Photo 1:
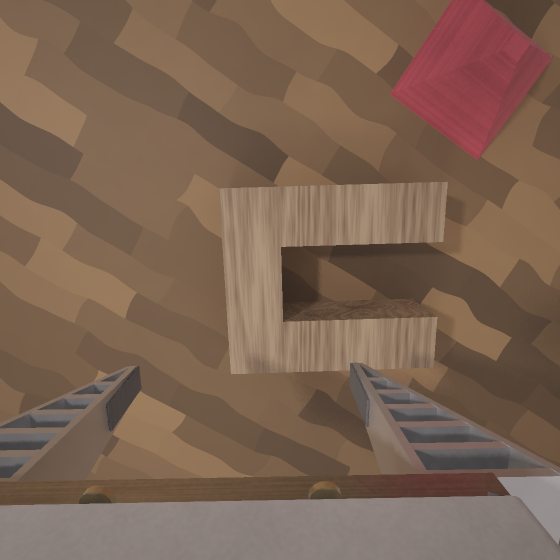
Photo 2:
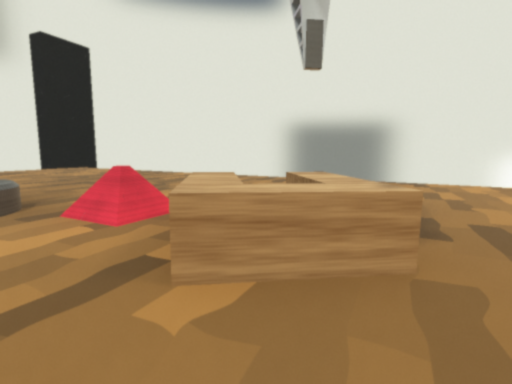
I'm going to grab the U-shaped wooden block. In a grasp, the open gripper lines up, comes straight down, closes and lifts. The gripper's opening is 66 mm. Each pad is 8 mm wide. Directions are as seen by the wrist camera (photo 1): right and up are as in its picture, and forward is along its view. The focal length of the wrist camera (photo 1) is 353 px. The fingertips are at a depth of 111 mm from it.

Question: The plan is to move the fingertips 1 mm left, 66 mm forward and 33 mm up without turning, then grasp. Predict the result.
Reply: It's held firmly, and lifts cleanly.

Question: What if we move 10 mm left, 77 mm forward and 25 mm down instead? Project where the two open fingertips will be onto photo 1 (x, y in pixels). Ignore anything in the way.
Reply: (179, 383) and (302, 381)

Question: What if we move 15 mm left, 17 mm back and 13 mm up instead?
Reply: (57, 345) and (305, 342)
